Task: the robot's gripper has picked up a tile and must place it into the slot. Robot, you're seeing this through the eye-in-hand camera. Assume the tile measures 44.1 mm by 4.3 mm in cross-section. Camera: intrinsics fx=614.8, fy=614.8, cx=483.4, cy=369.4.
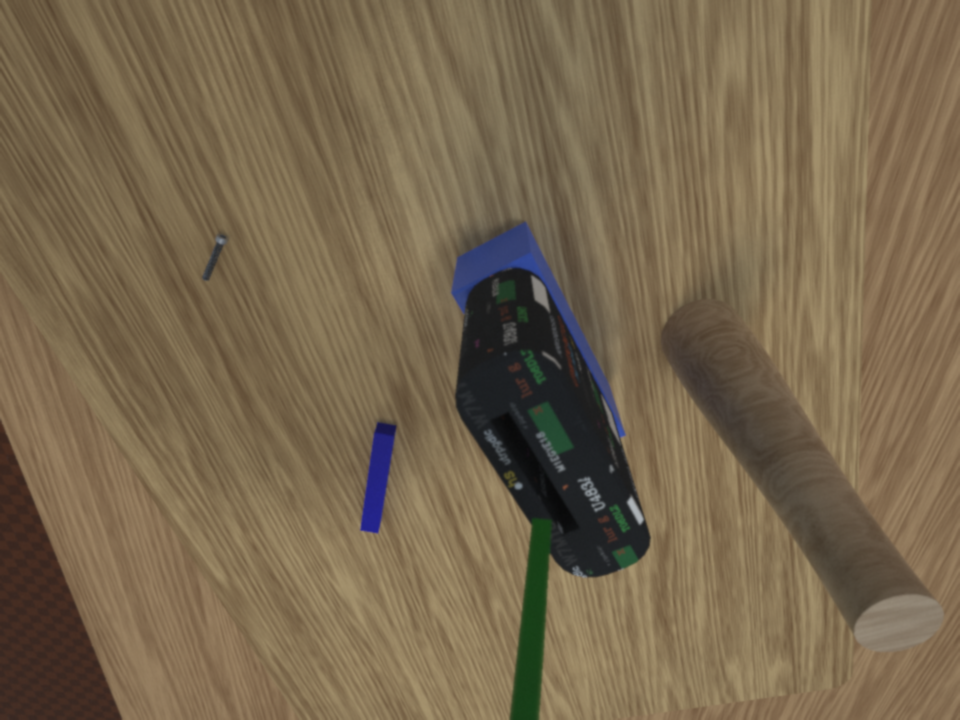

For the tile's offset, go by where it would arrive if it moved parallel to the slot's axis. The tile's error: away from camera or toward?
Away from the camera.
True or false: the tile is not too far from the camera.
False
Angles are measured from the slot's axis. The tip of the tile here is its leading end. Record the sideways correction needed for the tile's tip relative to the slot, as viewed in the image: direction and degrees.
Left, 7°
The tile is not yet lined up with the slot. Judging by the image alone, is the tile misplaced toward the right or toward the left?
Toward the left
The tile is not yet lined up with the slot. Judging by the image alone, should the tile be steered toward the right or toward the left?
Toward the right
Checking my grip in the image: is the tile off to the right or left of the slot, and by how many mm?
Left, 2 mm
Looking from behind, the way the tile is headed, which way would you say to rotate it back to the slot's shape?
Counterclockwise.
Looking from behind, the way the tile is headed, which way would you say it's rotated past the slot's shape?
Clockwise.
